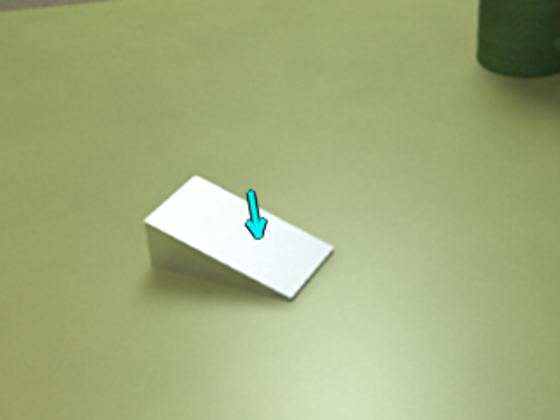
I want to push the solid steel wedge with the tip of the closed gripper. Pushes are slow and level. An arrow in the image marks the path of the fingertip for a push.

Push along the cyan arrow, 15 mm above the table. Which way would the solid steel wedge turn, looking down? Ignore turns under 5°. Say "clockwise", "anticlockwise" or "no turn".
clockwise
